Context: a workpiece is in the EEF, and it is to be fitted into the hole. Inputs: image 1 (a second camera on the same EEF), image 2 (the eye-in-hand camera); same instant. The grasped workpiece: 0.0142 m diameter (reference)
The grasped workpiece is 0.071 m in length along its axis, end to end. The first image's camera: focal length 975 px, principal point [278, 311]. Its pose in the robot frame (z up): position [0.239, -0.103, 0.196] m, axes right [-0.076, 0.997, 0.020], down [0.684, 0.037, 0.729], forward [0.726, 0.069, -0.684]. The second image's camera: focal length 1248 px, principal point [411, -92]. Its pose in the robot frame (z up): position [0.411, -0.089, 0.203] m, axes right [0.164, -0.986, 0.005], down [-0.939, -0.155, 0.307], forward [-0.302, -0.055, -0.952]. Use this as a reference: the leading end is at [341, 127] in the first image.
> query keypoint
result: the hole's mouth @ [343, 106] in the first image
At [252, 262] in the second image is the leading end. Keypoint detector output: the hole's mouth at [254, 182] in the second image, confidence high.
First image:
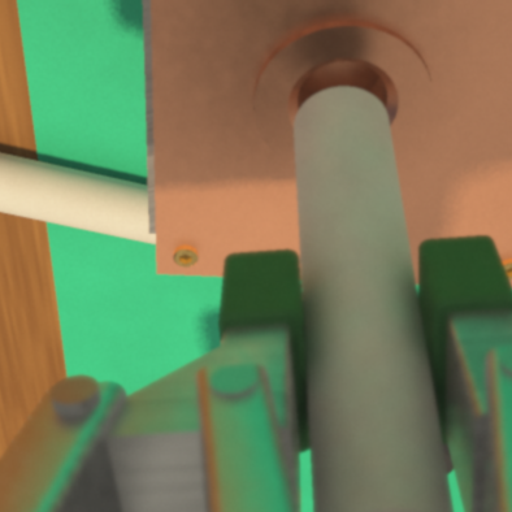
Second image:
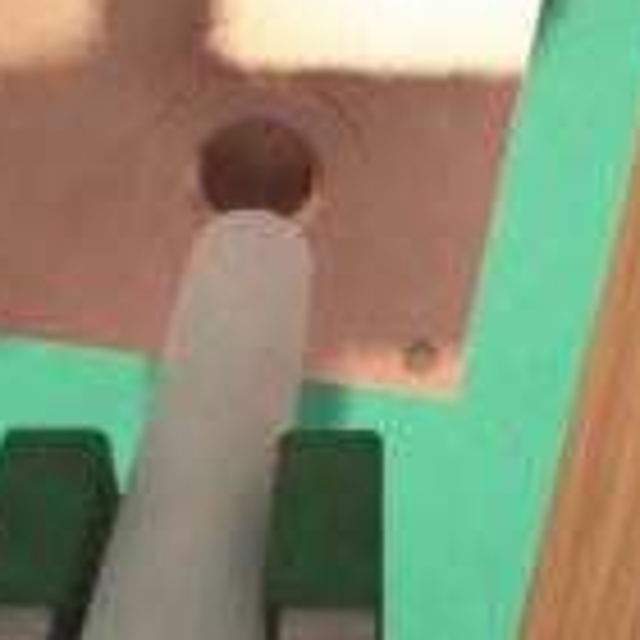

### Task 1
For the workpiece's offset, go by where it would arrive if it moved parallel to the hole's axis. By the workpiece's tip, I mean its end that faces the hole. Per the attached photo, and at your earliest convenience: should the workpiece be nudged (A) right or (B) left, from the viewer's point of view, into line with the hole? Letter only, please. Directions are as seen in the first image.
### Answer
A
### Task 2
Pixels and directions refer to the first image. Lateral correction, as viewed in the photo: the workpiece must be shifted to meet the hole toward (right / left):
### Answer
Right
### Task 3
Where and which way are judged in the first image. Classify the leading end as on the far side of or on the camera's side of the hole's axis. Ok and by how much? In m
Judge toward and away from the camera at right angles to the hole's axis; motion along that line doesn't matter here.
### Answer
0.0041 m to the camera's side
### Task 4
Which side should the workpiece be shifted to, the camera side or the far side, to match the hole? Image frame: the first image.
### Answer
The far side, 4.1 mm.
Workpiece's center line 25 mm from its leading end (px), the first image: [353, 240]
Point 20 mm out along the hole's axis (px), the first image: [352, 186]
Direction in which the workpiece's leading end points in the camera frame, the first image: [-0.02, -0.73, 0.69]
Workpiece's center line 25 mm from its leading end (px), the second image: [222, 411]
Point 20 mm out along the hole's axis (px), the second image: [233, 277]
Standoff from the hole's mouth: 0.0110 m
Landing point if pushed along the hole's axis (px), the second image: [262, 211]
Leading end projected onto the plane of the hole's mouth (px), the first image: [336, 85]
